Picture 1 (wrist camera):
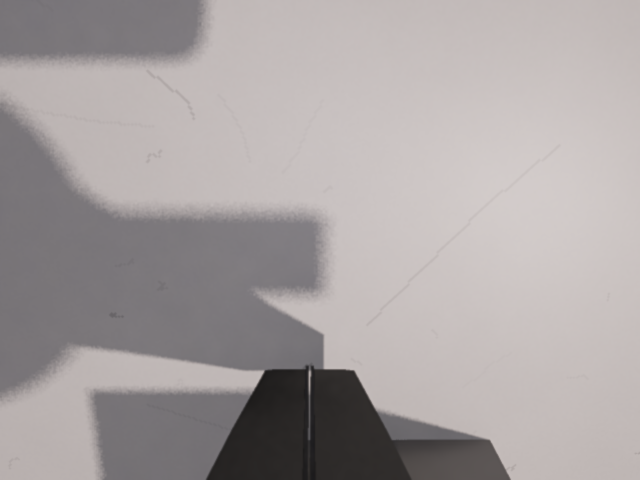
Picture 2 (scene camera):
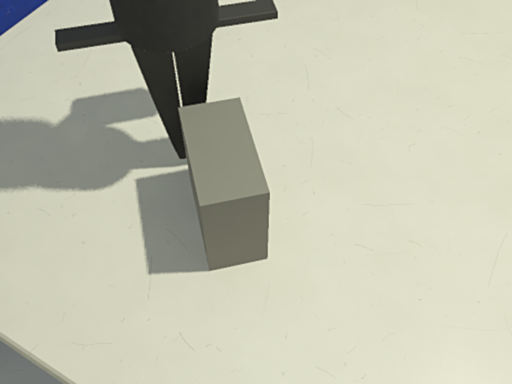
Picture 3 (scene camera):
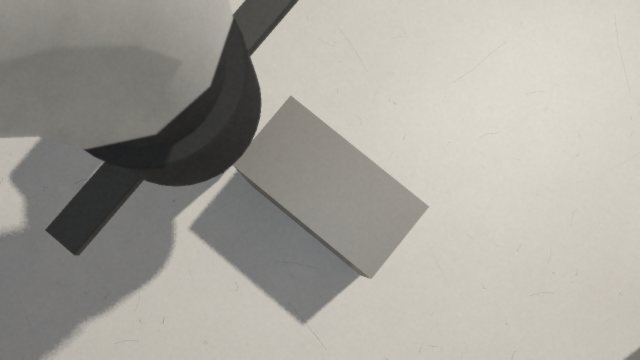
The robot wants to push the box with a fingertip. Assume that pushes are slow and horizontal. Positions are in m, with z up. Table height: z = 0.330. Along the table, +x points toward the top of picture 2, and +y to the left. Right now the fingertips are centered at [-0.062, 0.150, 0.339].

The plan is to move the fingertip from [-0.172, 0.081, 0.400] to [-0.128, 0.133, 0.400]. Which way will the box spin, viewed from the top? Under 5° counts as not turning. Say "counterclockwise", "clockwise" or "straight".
clockwise
